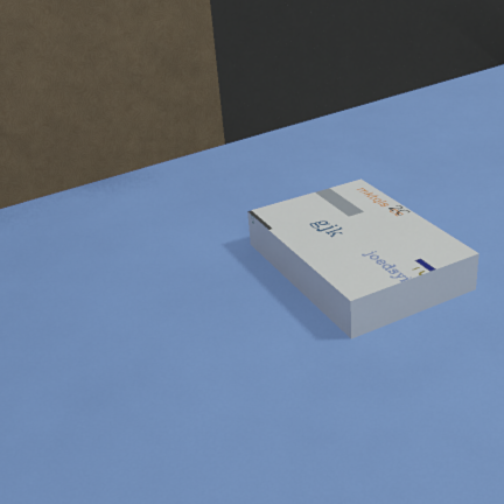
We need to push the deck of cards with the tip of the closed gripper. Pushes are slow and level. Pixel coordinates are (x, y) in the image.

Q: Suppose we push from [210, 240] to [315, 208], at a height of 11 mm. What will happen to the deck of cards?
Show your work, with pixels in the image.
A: In the image, it goes mostly right.
The center of mass is at [356, 248]. Projected to the push's height, it's at [356, 243].
The push's line passes above the center of mass.
Pushing right, above the center of mass, turns it clockwise.
Answer: It slides, and turns clockwise by about 30° (seen from above).
